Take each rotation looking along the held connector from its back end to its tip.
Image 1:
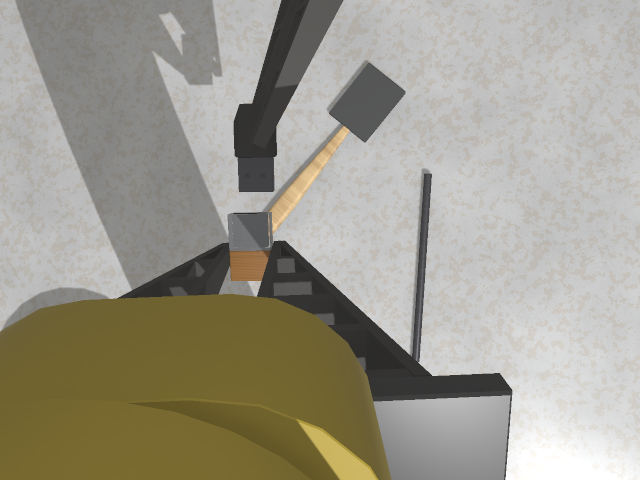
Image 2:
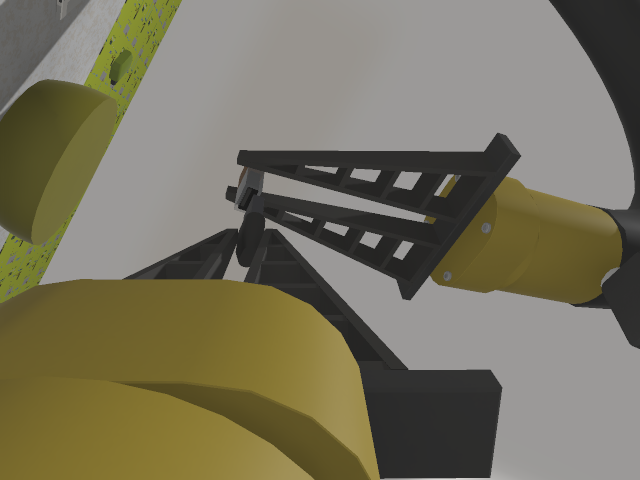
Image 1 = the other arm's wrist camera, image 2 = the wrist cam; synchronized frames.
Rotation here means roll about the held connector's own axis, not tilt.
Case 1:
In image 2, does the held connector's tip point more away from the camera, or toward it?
Away

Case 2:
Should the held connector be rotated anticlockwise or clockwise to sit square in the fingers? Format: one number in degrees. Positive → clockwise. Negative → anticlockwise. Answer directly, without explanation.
-24
